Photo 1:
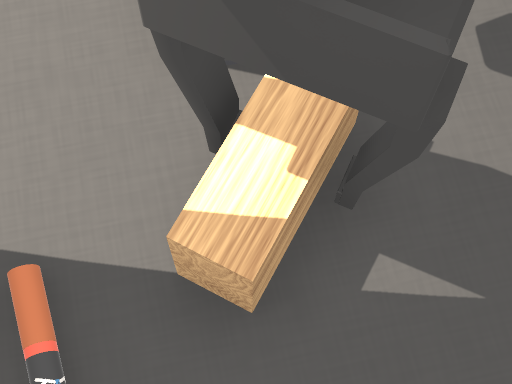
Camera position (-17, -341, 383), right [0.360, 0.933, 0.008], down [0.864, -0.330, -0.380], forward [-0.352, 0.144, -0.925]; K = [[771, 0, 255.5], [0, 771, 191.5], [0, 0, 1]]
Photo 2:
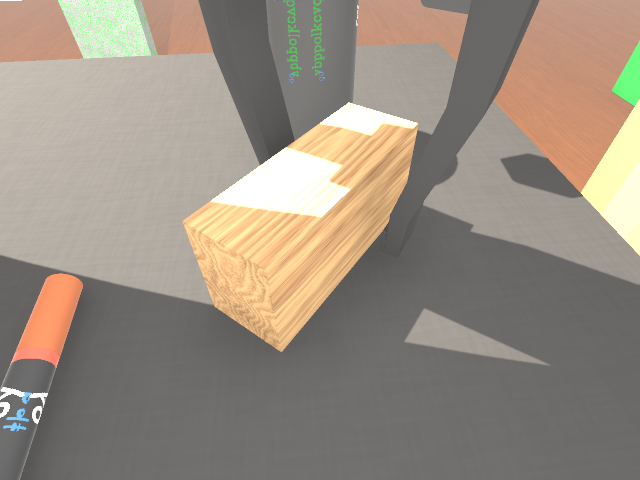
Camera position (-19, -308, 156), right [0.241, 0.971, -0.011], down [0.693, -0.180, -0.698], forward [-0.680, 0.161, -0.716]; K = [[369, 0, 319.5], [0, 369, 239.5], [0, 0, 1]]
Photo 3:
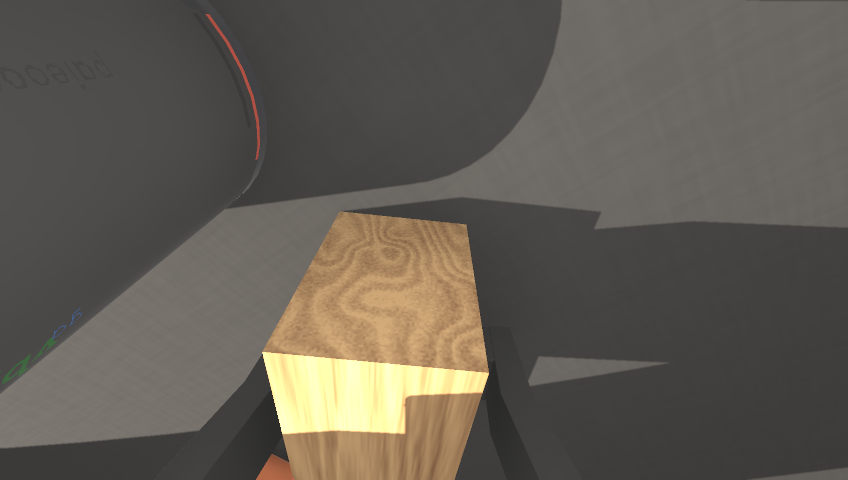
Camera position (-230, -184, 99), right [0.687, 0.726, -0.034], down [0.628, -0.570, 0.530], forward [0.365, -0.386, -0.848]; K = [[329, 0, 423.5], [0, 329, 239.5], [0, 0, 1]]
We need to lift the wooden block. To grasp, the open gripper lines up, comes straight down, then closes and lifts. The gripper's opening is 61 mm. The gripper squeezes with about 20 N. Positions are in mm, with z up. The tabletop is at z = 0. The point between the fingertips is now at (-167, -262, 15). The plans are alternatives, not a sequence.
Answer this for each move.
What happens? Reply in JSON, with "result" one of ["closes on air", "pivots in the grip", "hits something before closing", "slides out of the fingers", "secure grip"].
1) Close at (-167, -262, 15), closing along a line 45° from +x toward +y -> {"result": "secure grip"}
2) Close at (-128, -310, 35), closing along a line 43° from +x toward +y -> {"result": "secure grip"}
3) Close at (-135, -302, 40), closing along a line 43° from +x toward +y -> {"result": "secure grip"}
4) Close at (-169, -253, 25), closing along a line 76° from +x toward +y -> {"result": "hits something before closing"}
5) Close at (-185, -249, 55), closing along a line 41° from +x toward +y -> {"result": "secure grip"}
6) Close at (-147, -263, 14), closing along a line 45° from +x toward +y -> {"result": "hits something before closing"}
